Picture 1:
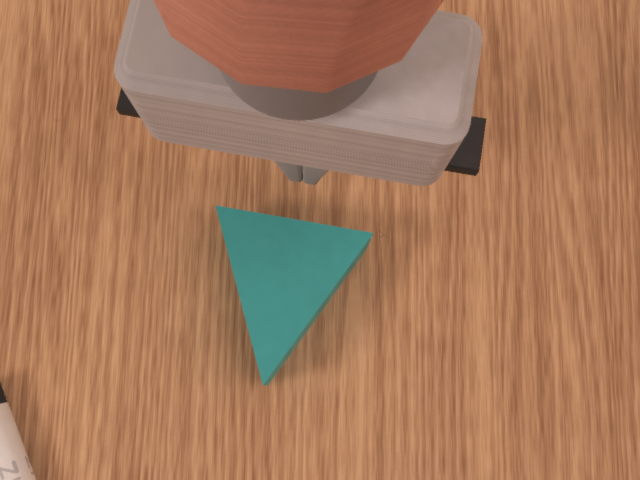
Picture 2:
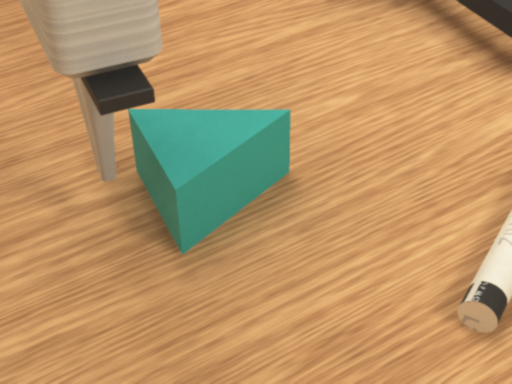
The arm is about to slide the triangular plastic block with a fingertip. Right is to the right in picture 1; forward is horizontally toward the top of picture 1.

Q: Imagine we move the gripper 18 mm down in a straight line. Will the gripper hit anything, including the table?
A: No.
